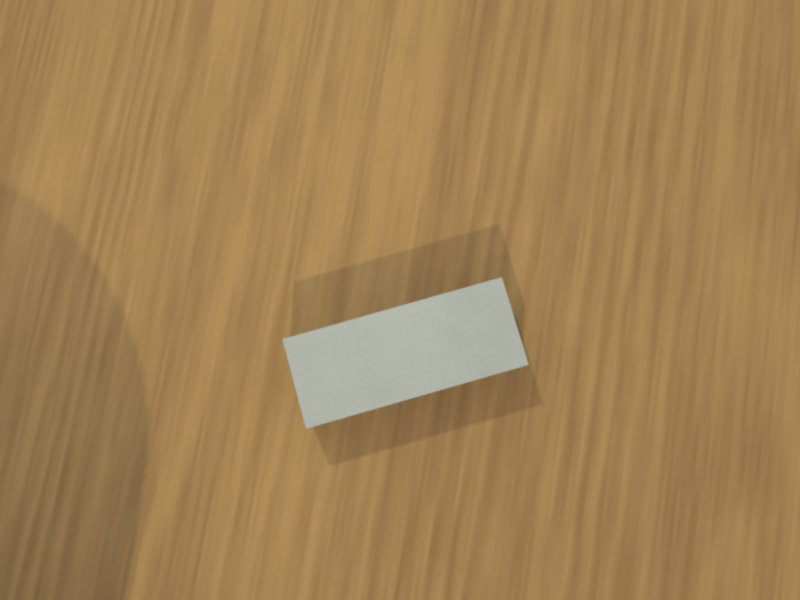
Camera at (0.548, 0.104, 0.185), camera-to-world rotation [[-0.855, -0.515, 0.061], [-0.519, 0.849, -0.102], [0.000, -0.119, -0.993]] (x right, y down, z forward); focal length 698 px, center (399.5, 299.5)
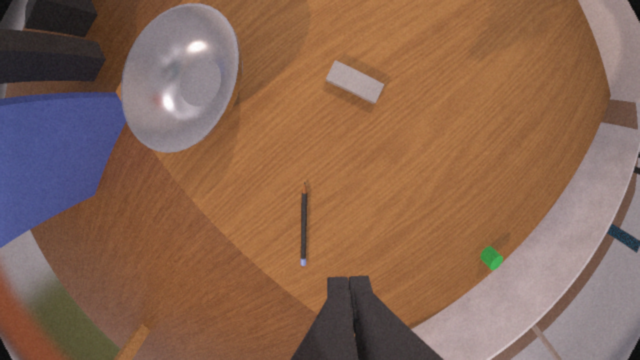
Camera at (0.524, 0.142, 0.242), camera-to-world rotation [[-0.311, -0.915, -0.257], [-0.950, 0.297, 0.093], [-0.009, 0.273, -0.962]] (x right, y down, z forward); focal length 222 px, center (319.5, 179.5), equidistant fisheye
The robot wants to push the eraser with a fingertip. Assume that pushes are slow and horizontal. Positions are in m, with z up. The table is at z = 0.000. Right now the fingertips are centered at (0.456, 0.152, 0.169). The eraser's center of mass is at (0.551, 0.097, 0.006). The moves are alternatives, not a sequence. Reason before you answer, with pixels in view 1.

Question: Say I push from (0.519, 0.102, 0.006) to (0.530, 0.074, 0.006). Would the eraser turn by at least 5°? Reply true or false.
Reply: Center of mass: (405, 353)
Path: (503, 439) to (520, 319)
Looking along the push, its line passes 0.028 m right of the center of mass.
Pushing on the right turns it counterclockwise.
Answer: true

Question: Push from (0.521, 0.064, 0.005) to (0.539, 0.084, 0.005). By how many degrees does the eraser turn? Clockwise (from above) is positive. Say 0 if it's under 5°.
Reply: Center of mass: (405, 353)
Path: (570, 305) to (471, 334)
The line of the push goes through the center of mass.
That leaves almost no lever to turn it.
Answer: 0

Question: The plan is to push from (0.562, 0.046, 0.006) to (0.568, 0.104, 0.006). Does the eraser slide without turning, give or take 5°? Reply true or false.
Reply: Center of mass: (405, 353)
Path: (470, 169) to (335, 343)
Looking along the push, its line passes 0.016 m right of the center of mass.
Pushing on the right turns it counterclockwise.
Answer: false

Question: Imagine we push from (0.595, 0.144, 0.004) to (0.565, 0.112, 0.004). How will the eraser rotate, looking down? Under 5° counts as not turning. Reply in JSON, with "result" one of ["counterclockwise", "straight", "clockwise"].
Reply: Center of mass: (405, 353)
Path: (162, 421) to (327, 374)
The line of the push goes through the center of mass.
That leaves almost no lever to turn it.
Answer: {"result": "straight"}

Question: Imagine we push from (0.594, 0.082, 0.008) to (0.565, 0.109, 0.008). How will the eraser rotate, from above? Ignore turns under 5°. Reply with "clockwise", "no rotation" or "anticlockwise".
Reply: Center of mass: (405, 353)
Path: (293, 219) to (333, 368)
Looking along the push, its line passes 0.018 m right of the center of mass.
Pushing on the right turns it counterclockwise.
Answer: anticlockwise
